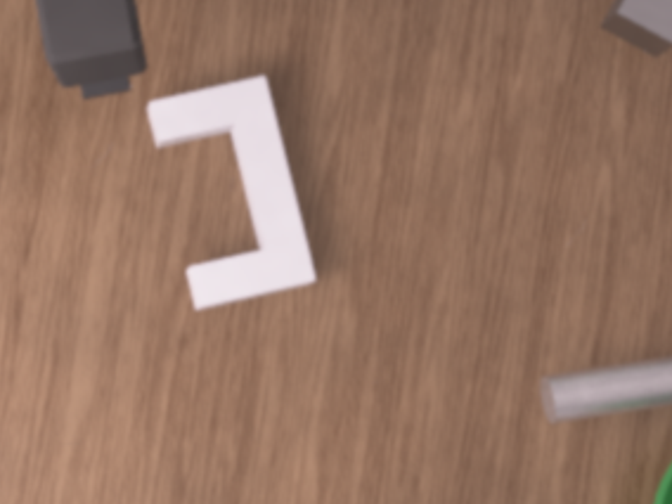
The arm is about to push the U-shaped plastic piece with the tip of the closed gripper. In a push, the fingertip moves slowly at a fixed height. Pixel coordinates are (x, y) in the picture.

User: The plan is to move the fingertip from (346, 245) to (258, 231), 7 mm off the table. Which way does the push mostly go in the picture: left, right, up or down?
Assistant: left

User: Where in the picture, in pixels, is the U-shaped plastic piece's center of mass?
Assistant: (243, 190)

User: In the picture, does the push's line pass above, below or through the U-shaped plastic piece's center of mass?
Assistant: Below it

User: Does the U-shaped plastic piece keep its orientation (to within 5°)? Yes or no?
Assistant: No
